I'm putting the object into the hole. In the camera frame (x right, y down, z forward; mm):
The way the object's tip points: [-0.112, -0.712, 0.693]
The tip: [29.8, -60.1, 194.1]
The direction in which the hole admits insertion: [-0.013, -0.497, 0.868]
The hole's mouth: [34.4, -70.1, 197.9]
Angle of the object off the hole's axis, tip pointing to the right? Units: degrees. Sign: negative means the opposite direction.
-5.8

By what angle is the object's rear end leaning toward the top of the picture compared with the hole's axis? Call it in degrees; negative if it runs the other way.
-15.9

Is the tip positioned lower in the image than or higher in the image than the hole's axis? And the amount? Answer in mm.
lower, 6.8 mm

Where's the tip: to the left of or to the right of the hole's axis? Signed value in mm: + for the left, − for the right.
+4.7
